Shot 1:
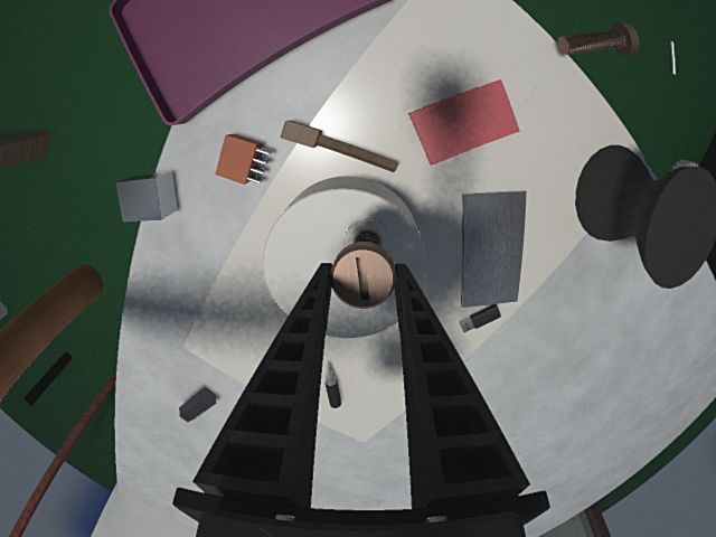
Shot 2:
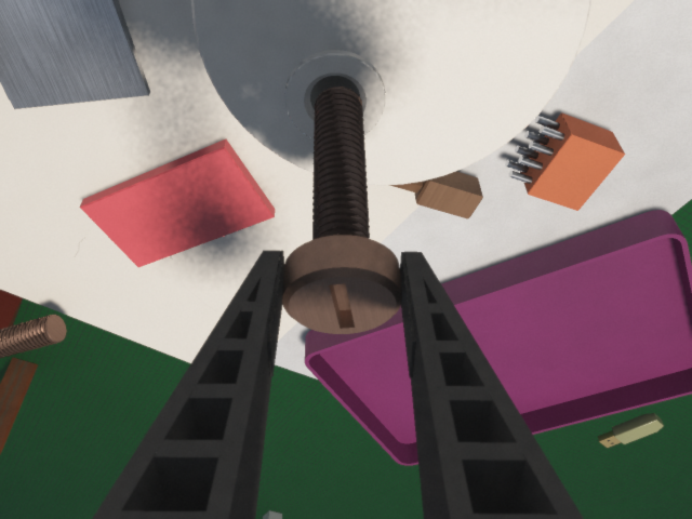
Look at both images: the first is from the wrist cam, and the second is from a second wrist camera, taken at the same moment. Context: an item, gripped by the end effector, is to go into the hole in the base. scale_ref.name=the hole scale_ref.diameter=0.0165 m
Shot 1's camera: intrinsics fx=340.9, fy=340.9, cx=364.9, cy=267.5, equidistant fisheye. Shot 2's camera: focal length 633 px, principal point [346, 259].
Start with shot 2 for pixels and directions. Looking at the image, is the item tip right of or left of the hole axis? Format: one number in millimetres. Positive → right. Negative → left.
1.0
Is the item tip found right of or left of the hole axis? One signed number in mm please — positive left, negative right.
-1.0
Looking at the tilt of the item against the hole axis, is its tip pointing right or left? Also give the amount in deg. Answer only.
Left, 1°
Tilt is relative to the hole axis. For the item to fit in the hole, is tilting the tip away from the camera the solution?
Yes
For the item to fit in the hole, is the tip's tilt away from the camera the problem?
No
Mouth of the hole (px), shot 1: [367, 243]
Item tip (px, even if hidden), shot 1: [366, 244]
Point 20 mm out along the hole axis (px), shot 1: [367, 254]
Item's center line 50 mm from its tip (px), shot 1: [364, 263]
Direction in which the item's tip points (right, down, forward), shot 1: [0.02, -0.27, 0.96]
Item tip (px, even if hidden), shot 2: [338, 105]
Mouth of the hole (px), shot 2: [335, 101]
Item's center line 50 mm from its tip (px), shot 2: [340, 224]
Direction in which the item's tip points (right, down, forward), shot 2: [-0.02, -0.81, 0.59]
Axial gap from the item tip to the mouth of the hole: 2.2 mm
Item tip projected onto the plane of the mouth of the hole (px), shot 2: [338, 101]
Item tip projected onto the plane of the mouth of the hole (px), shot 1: [366, 243]
